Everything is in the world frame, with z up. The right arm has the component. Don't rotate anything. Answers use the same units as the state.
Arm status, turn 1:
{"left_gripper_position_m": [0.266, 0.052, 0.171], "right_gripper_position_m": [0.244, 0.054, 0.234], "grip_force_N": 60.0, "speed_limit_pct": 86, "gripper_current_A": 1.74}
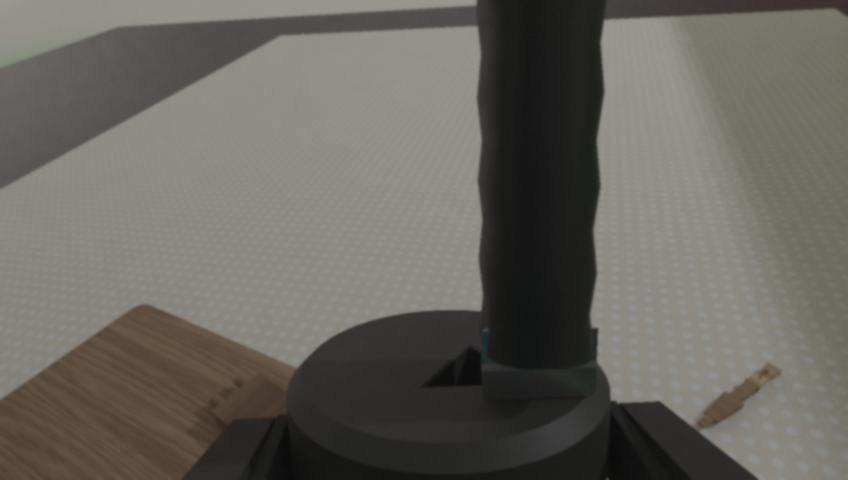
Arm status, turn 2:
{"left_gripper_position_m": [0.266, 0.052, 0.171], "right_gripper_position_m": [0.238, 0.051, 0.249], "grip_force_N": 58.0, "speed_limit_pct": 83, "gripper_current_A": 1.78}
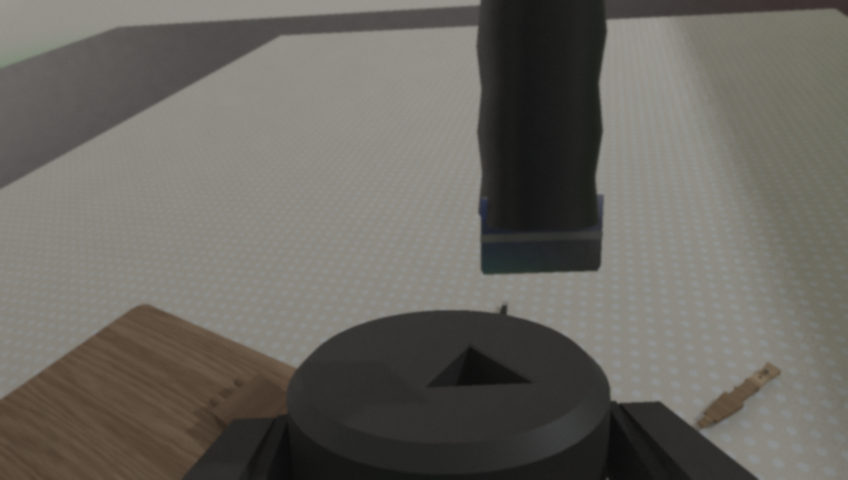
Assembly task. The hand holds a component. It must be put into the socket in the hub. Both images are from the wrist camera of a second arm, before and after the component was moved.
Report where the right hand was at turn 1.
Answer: [0.244, 0.054, 0.234]

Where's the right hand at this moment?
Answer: [0.238, 0.051, 0.249]
